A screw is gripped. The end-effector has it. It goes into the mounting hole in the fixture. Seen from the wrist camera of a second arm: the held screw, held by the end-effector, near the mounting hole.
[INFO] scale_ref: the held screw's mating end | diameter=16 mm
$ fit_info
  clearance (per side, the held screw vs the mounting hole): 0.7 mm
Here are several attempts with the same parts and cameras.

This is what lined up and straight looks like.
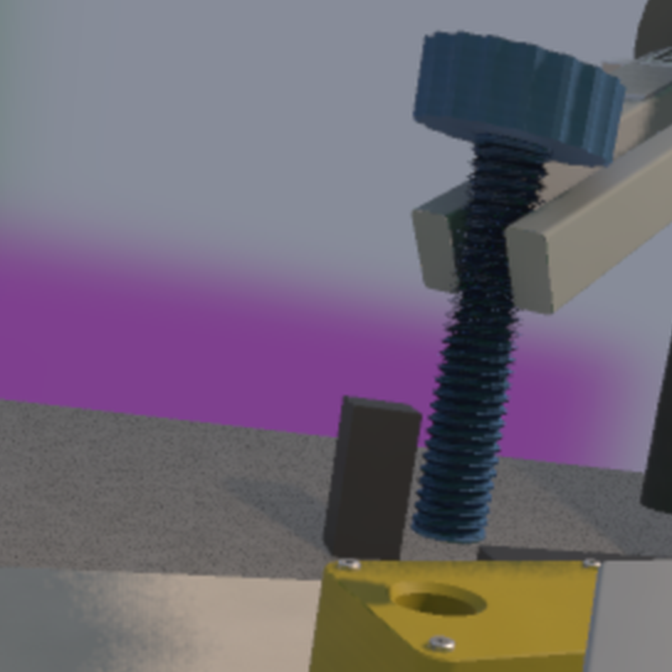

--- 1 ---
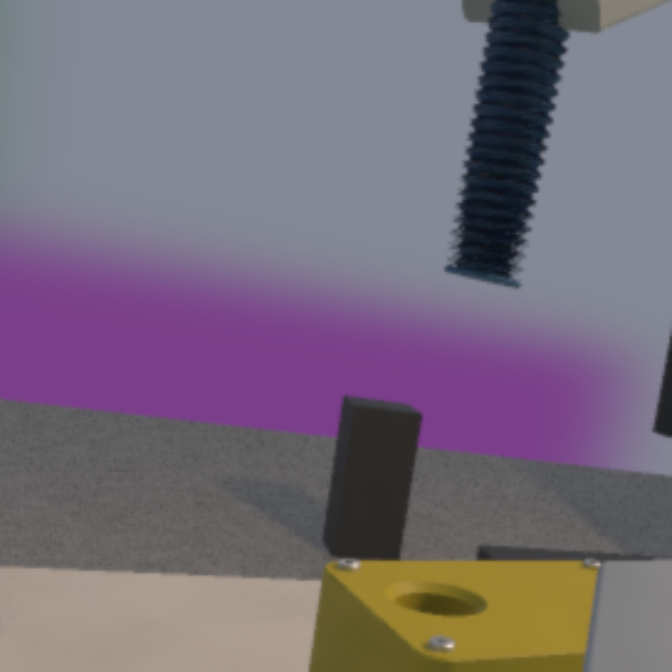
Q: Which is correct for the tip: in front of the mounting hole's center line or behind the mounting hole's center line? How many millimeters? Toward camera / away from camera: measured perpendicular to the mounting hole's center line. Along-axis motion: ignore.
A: behind, 1.3 mm

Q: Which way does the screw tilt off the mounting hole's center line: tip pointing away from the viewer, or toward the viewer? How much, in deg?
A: toward, 2°

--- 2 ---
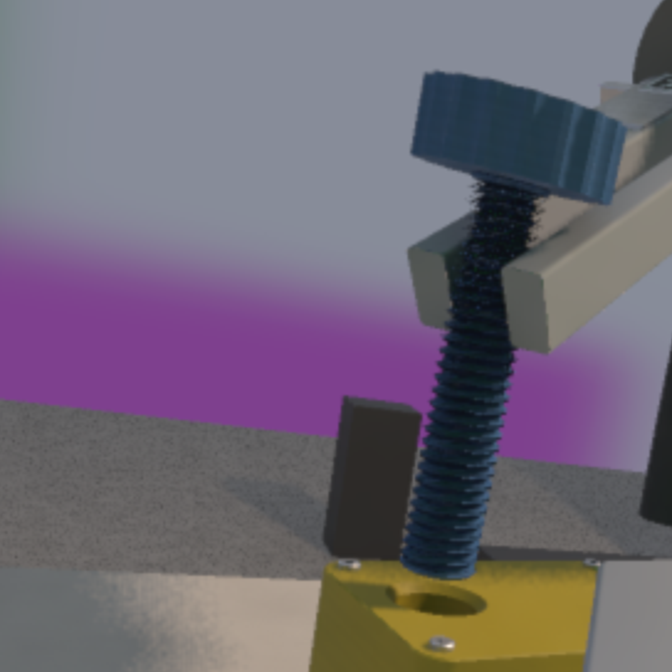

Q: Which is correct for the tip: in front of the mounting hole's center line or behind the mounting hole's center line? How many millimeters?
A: in front, 1.6 mm

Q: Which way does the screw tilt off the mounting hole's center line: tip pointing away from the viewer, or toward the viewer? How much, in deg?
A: away, 2°

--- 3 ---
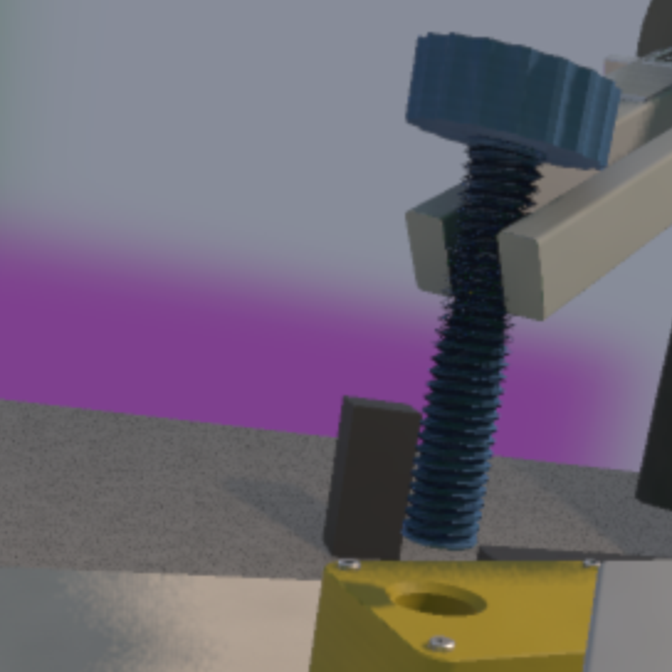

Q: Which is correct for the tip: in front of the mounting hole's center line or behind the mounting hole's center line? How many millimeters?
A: in front, 2.0 mm

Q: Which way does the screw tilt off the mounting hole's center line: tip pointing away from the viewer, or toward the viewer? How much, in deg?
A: 0°

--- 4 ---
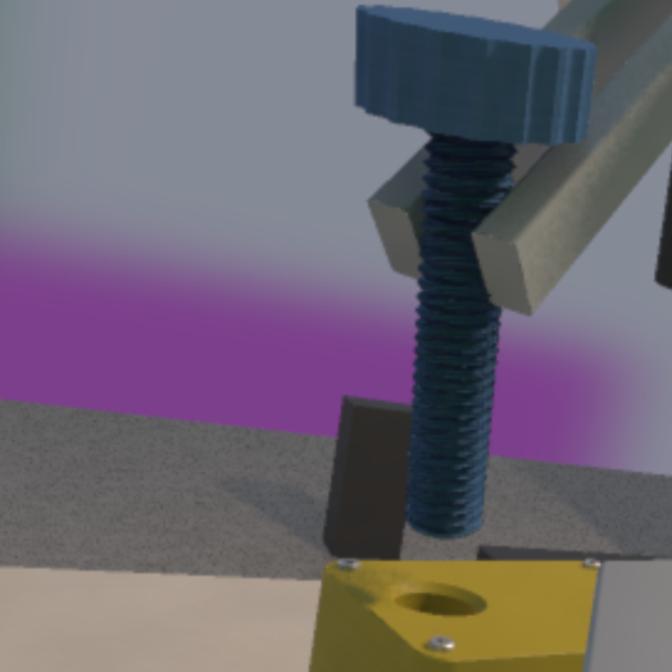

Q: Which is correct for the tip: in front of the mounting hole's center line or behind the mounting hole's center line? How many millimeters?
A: in front, 1.4 mm

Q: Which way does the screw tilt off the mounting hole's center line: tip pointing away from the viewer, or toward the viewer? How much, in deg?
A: away, 17°

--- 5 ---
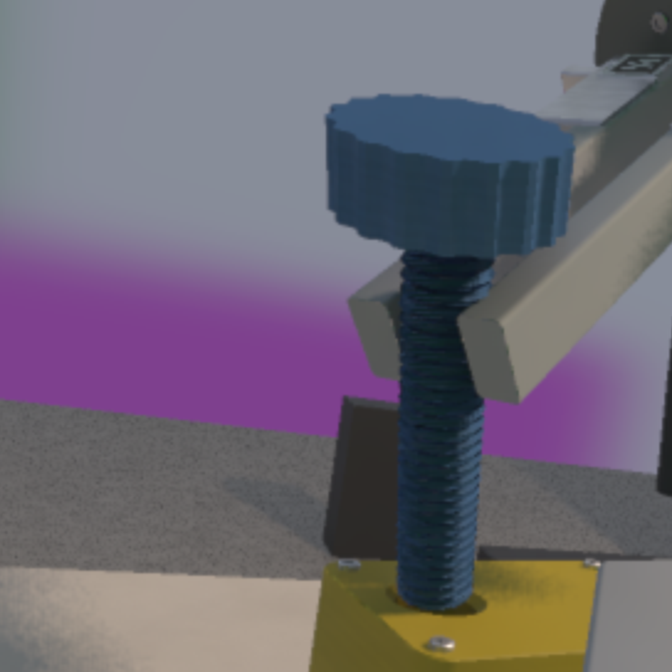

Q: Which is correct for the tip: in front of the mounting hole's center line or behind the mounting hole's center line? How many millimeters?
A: in front, 2.3 mm

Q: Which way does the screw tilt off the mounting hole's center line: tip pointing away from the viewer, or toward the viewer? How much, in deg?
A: away, 21°

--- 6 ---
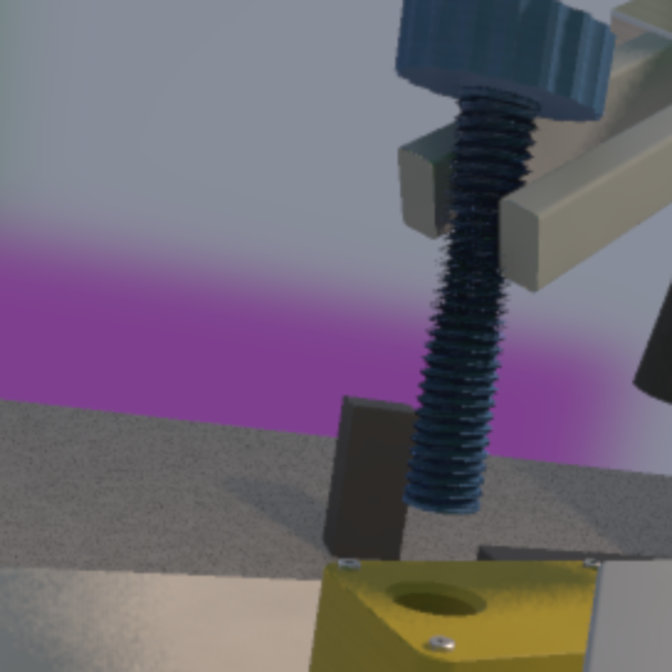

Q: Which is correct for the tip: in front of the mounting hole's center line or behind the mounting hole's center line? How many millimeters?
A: in front, 4.6 mm

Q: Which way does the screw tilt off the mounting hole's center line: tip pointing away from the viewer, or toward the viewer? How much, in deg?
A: away, 1°

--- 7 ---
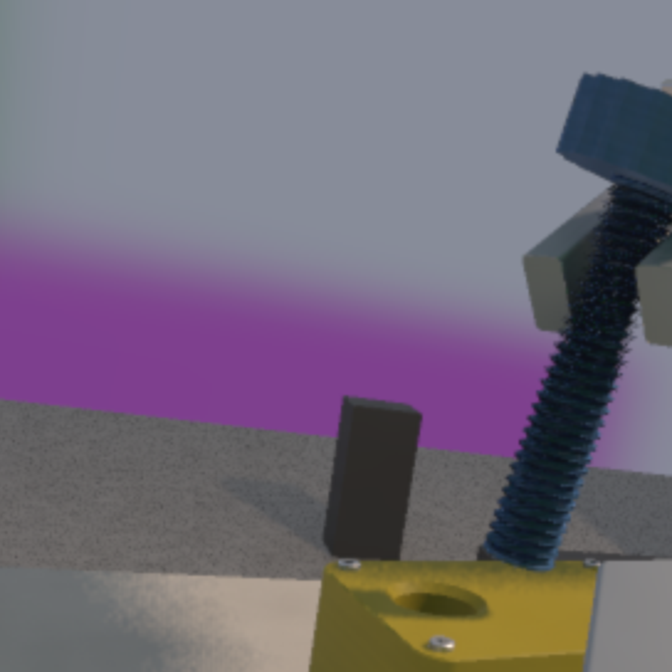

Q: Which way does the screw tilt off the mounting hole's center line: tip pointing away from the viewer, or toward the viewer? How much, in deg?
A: away, 1°
